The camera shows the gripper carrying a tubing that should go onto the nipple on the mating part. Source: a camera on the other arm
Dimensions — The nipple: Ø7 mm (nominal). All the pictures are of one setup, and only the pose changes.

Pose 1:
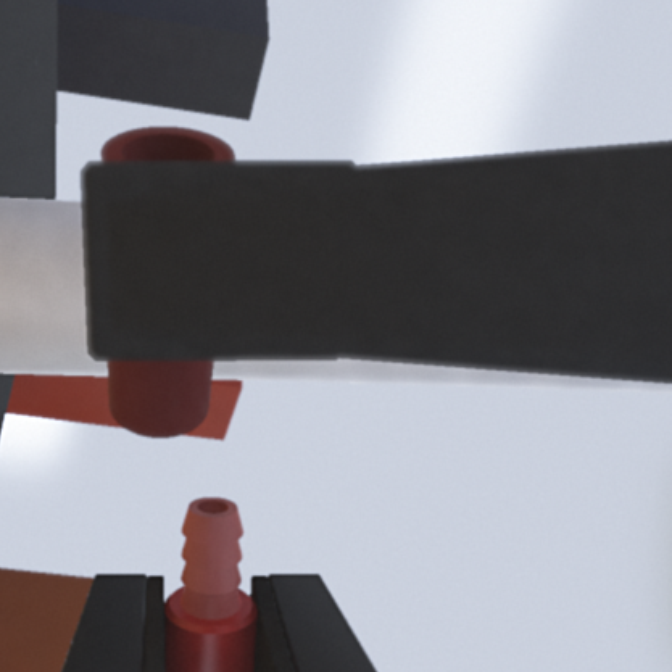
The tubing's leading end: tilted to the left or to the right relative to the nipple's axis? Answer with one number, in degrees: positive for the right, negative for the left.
-2.7
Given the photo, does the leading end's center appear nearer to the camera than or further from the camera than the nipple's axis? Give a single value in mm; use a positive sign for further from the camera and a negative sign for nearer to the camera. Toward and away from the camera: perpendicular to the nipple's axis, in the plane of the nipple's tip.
1
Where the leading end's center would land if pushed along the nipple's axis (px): (159, 504)
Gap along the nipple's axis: 11 mm

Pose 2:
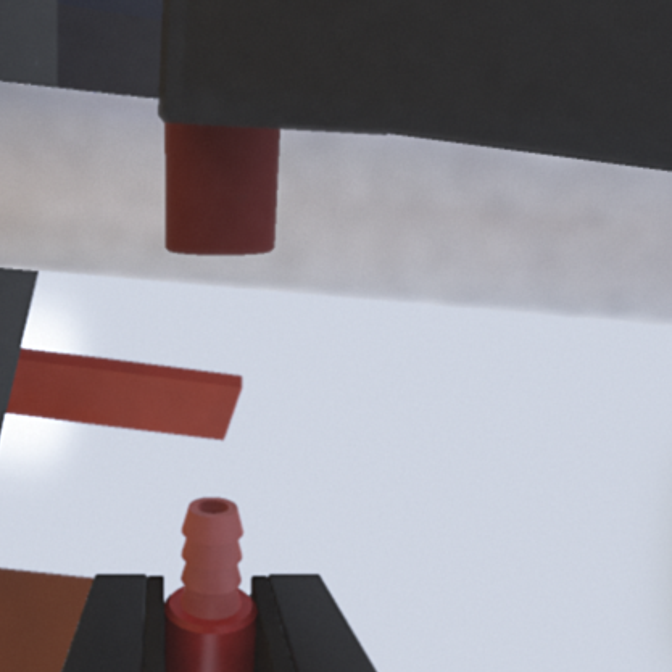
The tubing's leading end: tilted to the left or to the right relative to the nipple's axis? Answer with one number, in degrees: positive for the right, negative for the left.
0.2
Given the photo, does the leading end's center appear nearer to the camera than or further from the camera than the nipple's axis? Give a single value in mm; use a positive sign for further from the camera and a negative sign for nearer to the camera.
0
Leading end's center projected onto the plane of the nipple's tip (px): (212, 506)
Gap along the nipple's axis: 27 mm

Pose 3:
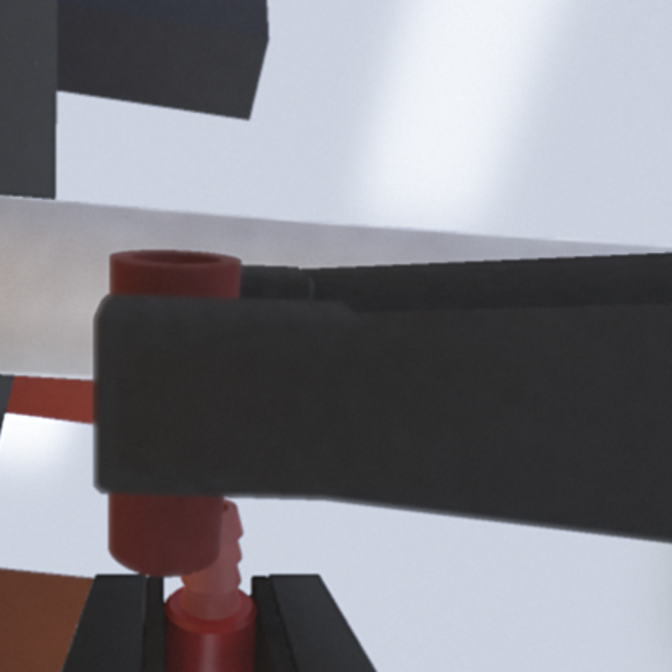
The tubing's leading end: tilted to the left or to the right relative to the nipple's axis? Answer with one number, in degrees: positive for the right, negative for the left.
-2.0
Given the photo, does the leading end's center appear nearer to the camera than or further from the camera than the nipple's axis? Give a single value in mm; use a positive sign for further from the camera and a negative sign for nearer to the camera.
-12
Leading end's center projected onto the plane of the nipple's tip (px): (163, 557)
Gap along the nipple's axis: 1 mm

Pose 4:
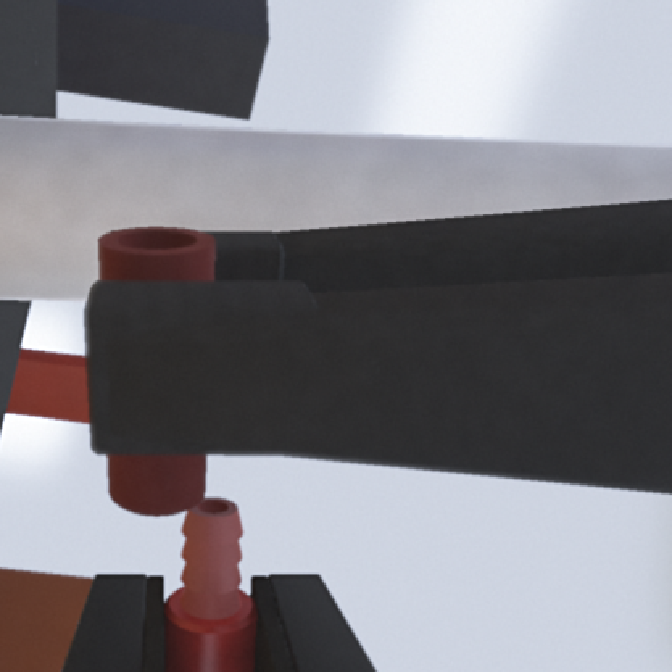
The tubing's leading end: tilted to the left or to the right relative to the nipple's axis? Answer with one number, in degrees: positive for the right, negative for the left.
-0.5
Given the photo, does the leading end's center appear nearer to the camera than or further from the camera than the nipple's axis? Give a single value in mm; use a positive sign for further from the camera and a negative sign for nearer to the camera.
-1
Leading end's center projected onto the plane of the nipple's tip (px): (157, 508)
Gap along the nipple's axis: 2 mm

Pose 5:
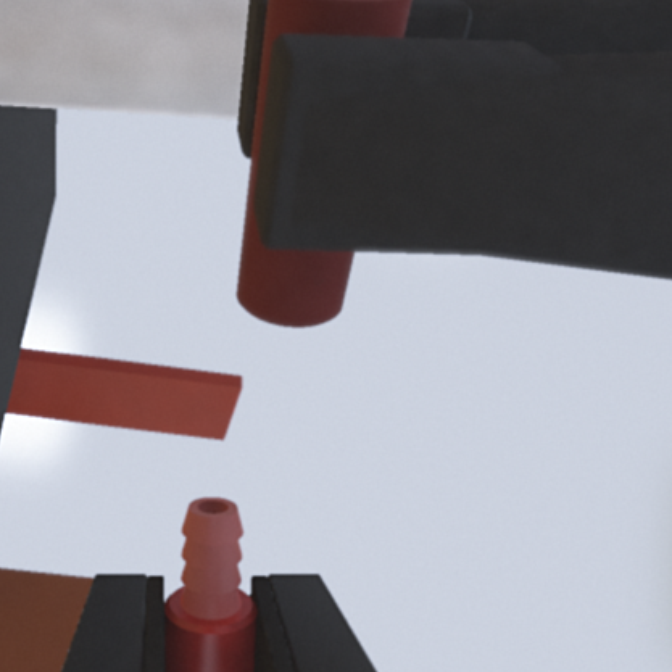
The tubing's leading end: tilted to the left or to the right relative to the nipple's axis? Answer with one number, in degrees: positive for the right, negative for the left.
-4.3
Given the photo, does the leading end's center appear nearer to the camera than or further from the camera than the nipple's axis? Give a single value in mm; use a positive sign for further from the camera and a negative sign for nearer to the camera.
1
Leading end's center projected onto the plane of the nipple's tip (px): (276, 504)
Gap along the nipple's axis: 22 mm

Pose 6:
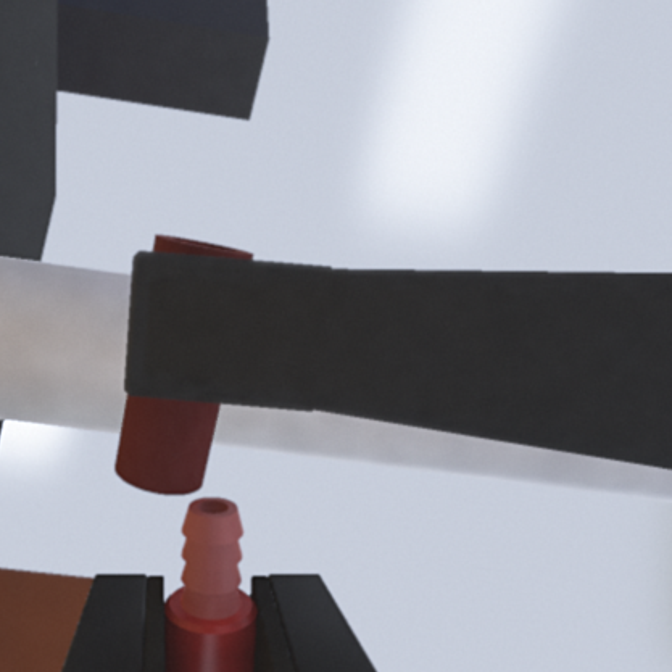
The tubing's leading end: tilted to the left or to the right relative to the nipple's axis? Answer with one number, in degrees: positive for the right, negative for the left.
-10.5
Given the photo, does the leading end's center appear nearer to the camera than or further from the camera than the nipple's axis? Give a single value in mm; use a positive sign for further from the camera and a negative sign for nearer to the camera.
6
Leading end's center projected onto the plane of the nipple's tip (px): (158, 485)
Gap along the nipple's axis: 1 mm
